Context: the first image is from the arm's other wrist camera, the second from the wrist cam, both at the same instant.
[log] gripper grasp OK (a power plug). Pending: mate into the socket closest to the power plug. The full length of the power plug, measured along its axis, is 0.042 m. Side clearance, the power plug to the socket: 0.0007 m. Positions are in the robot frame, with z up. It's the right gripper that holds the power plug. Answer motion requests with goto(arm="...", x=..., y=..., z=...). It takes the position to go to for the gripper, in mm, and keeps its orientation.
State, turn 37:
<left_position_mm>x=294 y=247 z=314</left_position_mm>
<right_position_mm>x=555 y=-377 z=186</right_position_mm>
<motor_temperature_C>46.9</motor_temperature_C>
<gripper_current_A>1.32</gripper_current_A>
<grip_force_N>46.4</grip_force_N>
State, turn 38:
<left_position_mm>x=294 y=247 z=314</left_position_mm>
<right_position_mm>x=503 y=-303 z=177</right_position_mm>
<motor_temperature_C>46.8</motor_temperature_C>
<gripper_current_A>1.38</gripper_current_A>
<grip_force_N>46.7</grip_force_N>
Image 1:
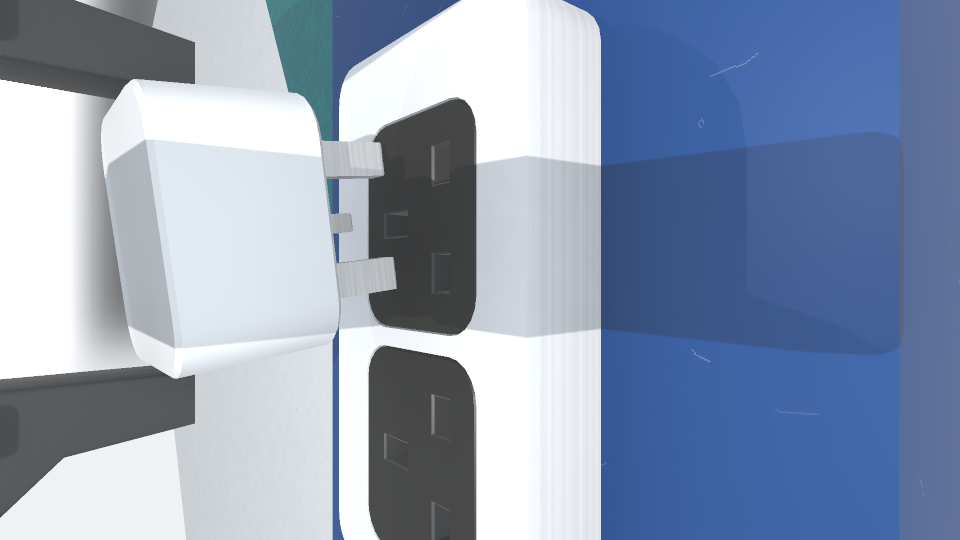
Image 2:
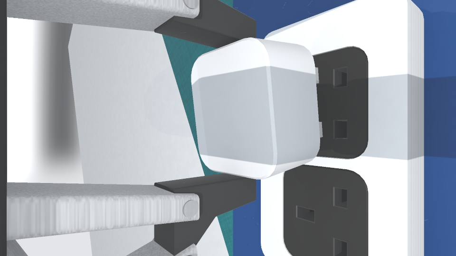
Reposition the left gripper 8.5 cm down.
goto(arm="left", x=294, y=247, z=229)

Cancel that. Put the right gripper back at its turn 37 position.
goto(arm="right", x=555, y=-377, z=186)

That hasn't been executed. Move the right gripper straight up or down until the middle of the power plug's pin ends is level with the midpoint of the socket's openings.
goto(arm="right", x=503, y=-303, z=167)
